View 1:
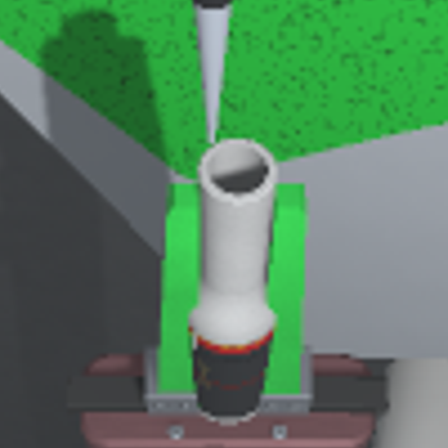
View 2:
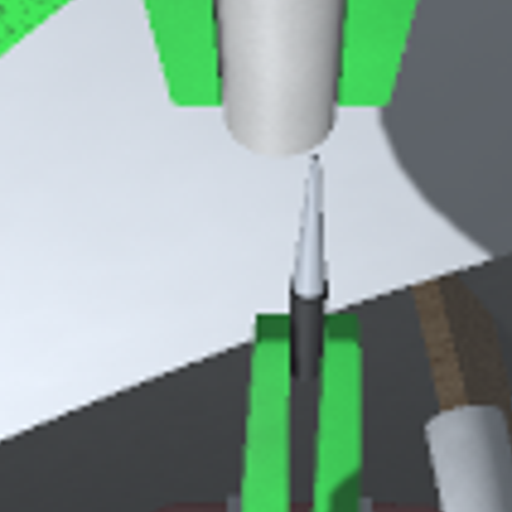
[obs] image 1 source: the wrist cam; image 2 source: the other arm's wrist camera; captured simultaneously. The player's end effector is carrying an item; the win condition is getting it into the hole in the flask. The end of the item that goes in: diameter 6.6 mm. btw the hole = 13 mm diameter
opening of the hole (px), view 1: [237, 169]
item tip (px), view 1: [211, 141]
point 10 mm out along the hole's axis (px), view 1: [239, 144]
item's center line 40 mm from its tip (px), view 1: [212, 20]
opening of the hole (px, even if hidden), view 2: [280, 114]
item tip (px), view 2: [315, 157]
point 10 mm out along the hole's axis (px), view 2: [280, 148]
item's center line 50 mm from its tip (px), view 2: [308, 290]
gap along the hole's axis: 11.9 mm
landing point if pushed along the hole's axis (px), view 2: [317, 117]
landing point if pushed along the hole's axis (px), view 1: [211, 171]

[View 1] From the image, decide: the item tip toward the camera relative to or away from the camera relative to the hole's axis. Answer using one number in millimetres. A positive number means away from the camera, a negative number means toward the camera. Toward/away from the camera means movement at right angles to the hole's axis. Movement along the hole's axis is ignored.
-0.7

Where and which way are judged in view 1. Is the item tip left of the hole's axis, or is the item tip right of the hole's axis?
left

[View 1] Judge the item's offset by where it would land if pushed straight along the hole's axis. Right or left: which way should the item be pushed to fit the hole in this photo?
It should be pushed to the right.

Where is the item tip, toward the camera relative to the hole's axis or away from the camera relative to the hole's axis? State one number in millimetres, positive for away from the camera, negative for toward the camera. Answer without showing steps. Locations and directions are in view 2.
-0.4

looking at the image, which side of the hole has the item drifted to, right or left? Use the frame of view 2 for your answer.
right
